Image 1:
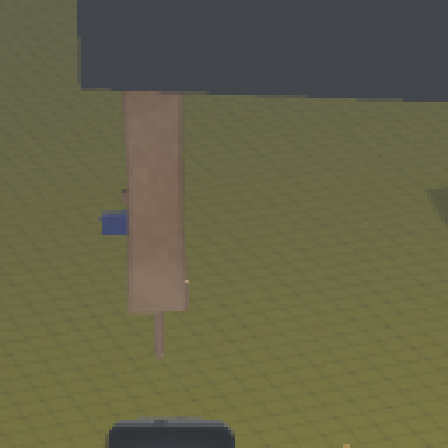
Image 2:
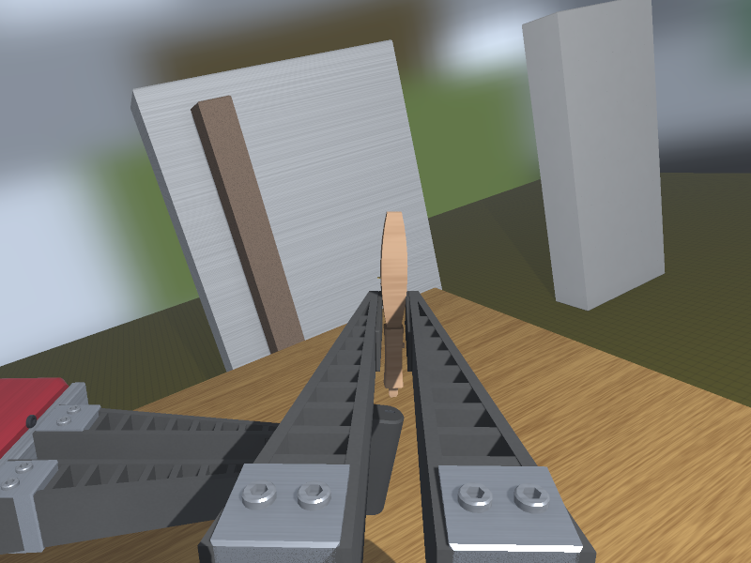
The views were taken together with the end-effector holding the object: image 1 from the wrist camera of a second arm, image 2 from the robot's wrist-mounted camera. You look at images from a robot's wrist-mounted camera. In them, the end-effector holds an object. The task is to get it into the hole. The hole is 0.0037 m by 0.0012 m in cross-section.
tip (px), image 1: (159,356)
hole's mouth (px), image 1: (159,421)
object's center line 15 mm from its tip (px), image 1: (155,204)
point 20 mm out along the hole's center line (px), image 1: (159,217)
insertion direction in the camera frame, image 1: [0.00, 0.99, 0.15]
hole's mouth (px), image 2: (389,411)
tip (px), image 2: (393,396)
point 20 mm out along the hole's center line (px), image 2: (400,364)
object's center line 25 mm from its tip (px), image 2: (393,334)
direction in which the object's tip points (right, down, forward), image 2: [0.01, 0.96, 0.28]
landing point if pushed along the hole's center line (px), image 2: (389,411)
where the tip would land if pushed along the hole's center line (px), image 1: (159,421)
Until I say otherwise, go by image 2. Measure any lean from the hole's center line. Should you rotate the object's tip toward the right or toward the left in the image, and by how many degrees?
Toward the left, 11°
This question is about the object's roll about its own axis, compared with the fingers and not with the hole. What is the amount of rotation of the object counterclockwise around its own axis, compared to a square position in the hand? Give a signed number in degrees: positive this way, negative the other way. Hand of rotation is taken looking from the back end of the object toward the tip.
7
